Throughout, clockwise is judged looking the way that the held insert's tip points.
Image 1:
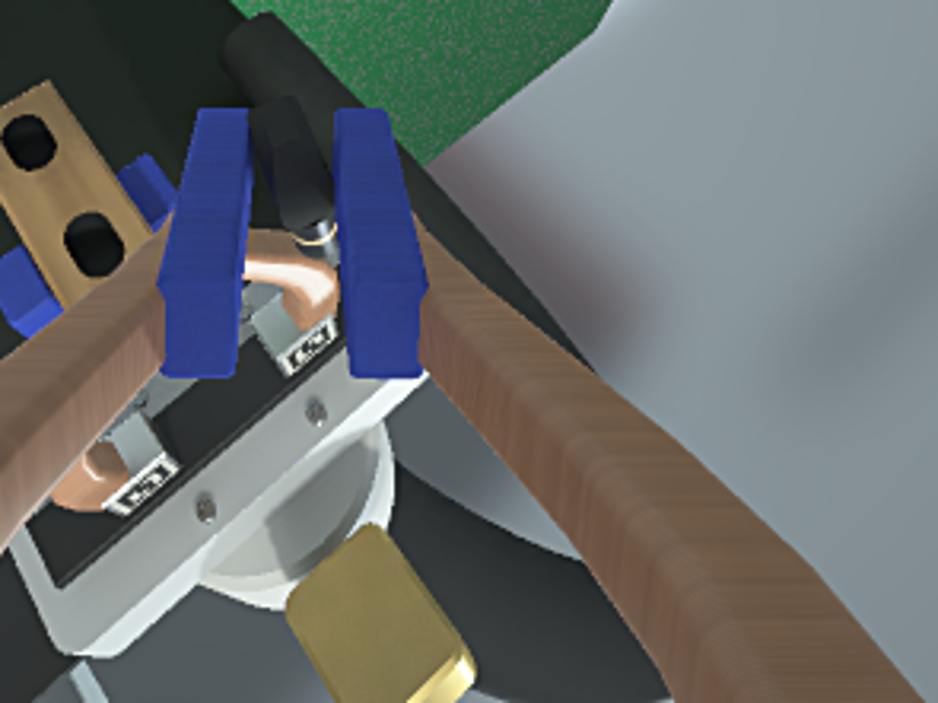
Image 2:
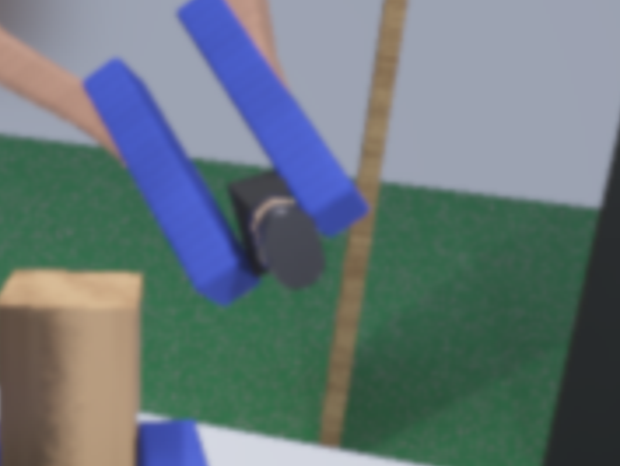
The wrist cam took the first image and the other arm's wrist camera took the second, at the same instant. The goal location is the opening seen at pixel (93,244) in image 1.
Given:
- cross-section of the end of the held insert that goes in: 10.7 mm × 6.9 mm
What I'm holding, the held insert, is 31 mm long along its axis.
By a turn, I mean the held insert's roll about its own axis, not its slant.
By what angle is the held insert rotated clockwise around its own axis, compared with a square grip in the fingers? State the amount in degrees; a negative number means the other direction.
-20

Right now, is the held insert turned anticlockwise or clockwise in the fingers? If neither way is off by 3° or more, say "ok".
Anticlockwise
